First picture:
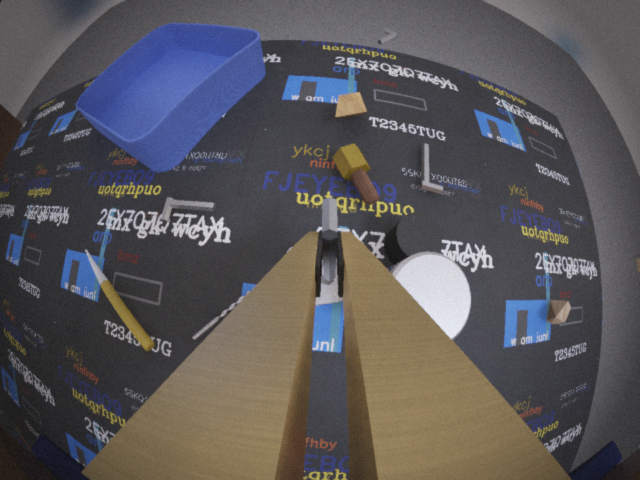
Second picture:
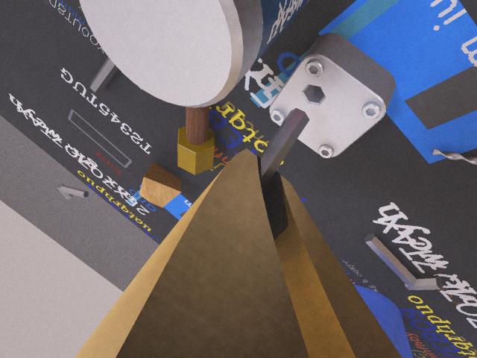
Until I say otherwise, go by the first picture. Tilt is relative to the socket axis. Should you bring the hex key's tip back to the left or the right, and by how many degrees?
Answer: The left, 3°
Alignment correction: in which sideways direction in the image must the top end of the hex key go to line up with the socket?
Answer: Right
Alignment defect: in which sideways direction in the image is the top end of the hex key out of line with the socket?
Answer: Left
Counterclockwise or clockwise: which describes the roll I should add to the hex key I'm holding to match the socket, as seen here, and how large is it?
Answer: Counterclockwise, 10°.
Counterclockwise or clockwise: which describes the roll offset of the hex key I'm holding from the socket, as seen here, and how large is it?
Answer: Clockwise, 10°.
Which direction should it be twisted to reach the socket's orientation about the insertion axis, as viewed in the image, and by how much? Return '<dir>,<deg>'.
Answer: counterclockwise,10
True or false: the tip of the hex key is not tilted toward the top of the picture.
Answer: True
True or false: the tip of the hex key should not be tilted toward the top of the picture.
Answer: False
